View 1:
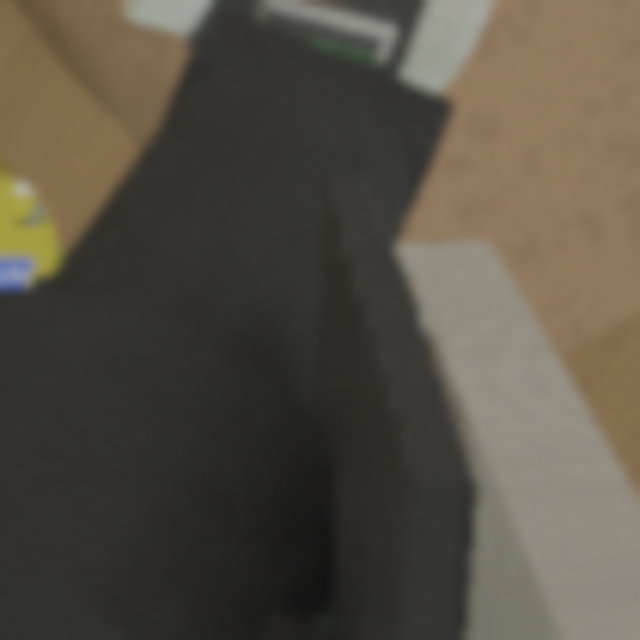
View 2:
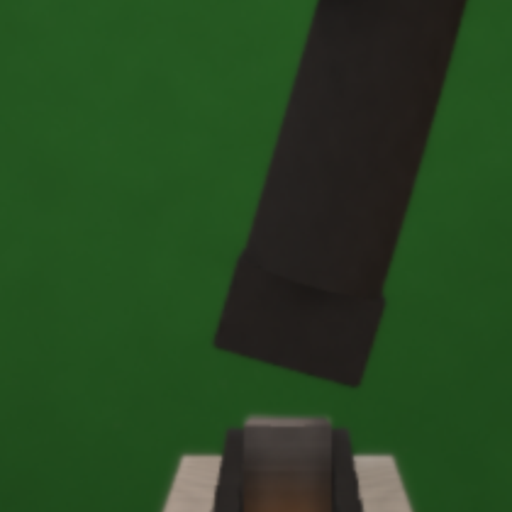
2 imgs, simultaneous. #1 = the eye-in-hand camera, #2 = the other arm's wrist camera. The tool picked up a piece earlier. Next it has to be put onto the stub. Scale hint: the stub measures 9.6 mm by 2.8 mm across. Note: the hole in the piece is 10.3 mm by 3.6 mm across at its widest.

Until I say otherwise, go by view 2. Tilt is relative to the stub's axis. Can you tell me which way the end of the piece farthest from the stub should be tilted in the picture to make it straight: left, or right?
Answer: Left

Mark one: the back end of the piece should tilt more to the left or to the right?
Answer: left

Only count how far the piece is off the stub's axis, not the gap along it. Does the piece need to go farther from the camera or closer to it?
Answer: Closer to the camera, by 3.4 mm.

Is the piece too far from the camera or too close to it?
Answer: Too far from the camera, by 3.4 mm.

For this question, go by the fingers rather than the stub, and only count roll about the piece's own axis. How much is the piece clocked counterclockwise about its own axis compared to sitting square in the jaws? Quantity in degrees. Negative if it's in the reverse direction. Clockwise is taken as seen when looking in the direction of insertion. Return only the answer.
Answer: -20

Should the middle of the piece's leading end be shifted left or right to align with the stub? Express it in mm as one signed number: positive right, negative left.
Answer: 0.1

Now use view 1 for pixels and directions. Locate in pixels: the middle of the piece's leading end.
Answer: (315, 115)

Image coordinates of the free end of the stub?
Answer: (324, 32)

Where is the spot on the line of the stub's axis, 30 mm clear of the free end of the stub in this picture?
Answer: (363, 256)

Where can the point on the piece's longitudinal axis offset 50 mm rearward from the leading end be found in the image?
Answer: (101, 483)

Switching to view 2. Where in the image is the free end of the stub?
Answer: (287, 416)

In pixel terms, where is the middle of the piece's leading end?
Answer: (286, 357)

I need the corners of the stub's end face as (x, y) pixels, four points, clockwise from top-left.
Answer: (250, 414), (324, 414), (325, 417), (250, 417)

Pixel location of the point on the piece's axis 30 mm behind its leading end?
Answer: (363, 100)

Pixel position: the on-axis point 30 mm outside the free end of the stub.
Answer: (287, 143)

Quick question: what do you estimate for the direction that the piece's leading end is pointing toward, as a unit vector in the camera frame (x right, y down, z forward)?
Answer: [-0.28, 0.96, -0.05]

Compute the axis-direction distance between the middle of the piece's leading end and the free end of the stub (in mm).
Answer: 5.8 mm

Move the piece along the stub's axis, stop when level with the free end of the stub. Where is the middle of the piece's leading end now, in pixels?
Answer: (286, 406)

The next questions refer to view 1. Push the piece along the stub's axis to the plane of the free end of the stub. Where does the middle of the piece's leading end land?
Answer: (309, 76)

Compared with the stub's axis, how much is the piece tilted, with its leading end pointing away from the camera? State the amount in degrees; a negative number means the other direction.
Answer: 8

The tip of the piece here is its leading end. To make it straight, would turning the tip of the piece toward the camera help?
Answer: Yes
